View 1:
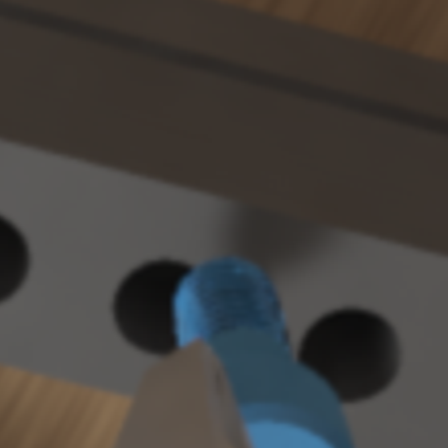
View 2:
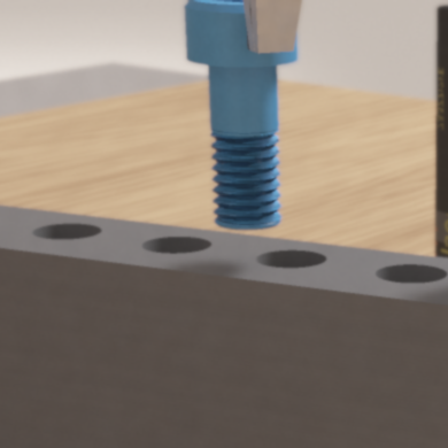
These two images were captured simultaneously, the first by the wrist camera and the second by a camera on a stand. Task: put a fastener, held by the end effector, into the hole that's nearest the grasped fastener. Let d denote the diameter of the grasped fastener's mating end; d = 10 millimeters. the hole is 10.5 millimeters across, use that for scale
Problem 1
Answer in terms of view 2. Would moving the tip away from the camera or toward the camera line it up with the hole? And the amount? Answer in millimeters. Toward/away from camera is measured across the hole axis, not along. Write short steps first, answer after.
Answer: View 2: tip at (247, 223), hole at (291, 258)
View 1: tip at (226, 302), hole at (165, 307)
Let g be the gap along the axis, d the offset away from view 2's camera, and s the offset to the right in view 2
s ≈ -6.2 mm
In view 2 it looks 5.2 mm out along the axis: 0.97 g + 0.25 d = 5.2
In view 1 it looks 0.1 mm out along the axis: 0.47 g + 0.88 d + 0.09 s = 0.1
Solving: g = 6.0 mm, d = -2.5 mm
Answer: 2.5 mm away
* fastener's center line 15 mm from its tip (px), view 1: (242, 385)
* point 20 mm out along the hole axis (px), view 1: (177, 418)
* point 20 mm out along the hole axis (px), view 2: (288, 124)
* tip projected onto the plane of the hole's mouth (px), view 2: (249, 263)
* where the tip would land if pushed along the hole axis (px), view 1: (221, 273)
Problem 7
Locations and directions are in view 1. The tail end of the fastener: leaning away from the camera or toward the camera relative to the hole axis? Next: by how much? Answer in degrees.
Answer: 0 degrees
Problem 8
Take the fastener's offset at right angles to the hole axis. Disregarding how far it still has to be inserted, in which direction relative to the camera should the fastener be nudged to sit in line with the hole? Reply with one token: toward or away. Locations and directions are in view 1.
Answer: away
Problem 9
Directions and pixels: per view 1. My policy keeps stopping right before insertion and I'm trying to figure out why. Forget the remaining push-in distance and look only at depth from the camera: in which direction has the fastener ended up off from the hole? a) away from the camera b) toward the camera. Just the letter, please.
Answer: b
